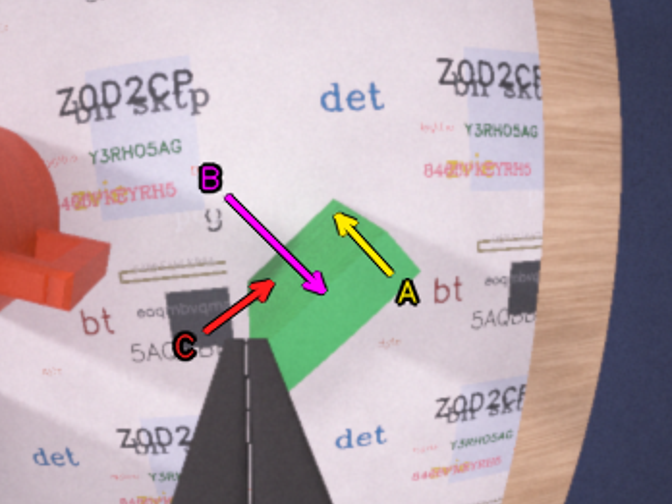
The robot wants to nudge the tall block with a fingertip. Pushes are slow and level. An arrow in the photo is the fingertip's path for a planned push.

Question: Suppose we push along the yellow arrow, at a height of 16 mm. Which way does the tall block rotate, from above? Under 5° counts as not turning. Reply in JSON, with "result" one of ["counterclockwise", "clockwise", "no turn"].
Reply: {"result": "counterclockwise"}
